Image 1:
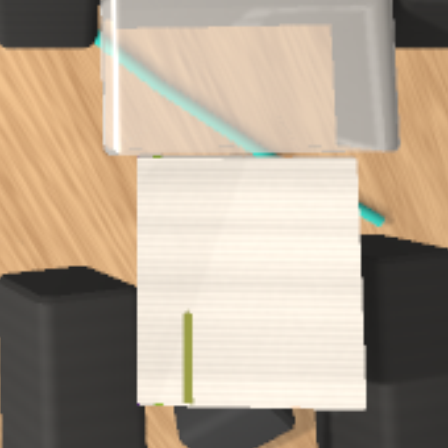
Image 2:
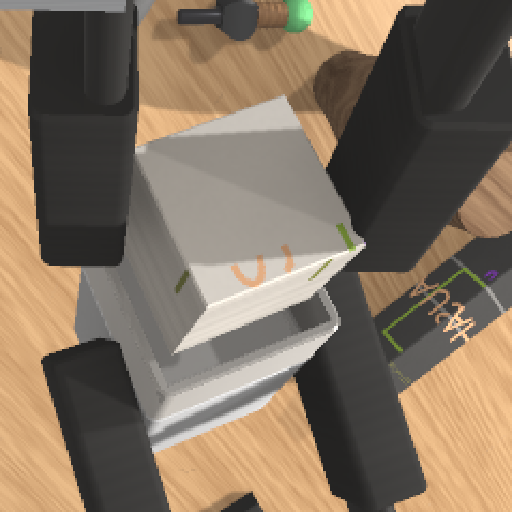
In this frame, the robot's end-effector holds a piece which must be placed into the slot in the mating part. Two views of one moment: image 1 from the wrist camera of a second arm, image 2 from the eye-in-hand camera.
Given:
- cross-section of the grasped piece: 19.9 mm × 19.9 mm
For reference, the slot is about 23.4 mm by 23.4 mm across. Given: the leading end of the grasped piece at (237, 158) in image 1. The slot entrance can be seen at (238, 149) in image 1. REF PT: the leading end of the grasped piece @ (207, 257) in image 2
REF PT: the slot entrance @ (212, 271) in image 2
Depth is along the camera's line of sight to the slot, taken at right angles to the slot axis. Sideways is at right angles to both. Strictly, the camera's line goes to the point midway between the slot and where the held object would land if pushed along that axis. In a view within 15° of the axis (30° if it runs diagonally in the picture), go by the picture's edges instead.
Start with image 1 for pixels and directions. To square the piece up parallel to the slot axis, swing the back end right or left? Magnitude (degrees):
1.0° right
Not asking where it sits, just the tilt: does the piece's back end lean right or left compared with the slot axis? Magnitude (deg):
1.0° left
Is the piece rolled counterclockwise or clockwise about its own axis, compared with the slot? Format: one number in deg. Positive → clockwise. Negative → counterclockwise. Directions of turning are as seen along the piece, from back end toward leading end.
-1.0
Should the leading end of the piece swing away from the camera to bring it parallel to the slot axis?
no
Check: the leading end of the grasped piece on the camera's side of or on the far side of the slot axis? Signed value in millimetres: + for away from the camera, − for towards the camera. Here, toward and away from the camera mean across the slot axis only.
1.7
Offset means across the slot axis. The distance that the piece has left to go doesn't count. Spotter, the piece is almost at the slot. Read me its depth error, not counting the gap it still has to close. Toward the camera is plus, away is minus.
-1.7 mm
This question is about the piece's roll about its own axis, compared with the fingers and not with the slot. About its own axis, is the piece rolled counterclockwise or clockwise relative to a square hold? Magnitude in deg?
23.9° counterclockwise
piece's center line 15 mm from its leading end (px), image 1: (240, 316)
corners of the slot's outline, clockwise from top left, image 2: (96, 223), (252, 168), (332, 320), (167, 386)
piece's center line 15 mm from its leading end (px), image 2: (233, 217)
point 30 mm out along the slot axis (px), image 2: (259, 170)
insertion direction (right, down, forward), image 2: [-0.05, 0.44, 0.90]
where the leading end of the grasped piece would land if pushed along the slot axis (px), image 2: (206, 260)
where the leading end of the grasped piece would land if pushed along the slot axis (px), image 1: (236, 149)
